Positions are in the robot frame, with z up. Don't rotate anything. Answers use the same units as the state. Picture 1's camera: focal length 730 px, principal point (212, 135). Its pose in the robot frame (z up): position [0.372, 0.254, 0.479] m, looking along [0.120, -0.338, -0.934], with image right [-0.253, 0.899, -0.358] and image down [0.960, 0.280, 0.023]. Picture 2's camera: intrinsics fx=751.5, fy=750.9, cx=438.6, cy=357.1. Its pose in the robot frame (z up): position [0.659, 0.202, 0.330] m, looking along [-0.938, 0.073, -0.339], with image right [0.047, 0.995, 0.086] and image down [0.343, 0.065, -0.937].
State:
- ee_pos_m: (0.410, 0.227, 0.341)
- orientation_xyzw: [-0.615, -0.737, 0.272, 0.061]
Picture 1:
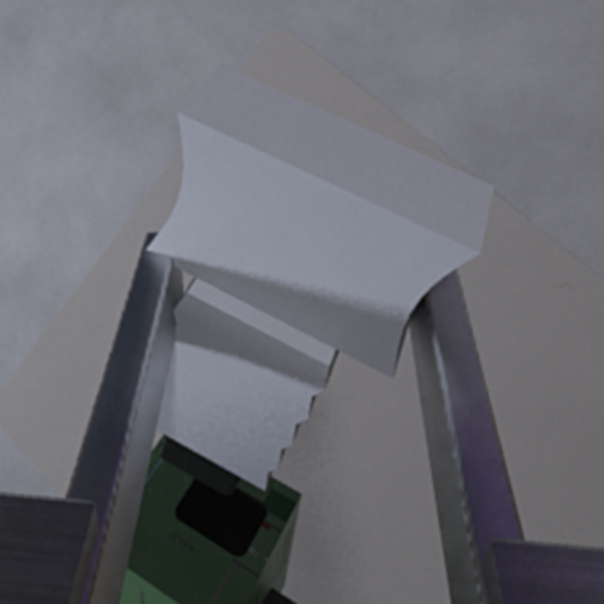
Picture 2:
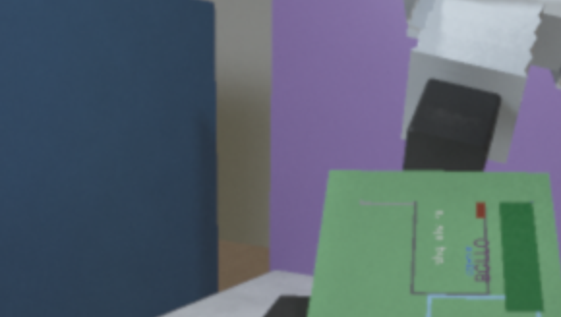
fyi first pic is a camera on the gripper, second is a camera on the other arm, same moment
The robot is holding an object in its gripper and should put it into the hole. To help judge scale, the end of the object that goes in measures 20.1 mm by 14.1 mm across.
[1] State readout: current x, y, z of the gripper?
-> (0.410, 0.227, 0.341)
